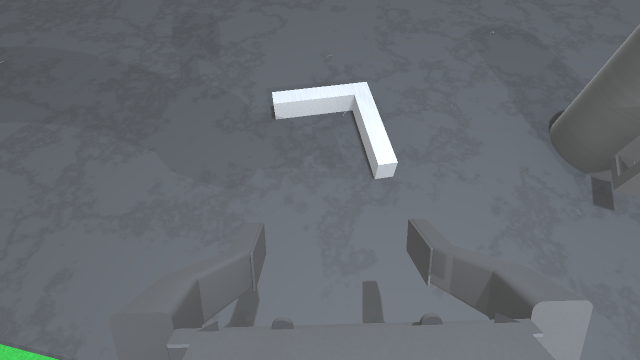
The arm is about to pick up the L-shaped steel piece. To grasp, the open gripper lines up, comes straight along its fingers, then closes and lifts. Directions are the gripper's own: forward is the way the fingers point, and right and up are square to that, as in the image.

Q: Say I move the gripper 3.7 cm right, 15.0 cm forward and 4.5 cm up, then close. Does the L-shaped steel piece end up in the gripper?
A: Yes.

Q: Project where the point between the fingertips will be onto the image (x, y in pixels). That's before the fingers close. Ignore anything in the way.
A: [366, 108]

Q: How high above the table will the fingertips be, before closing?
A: 1.2 cm

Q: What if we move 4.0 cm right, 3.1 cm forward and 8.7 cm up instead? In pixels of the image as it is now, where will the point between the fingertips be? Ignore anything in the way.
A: [419, 30]

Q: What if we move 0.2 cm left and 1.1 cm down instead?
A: [331, 259]

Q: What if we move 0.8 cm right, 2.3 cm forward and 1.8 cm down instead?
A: [348, 246]
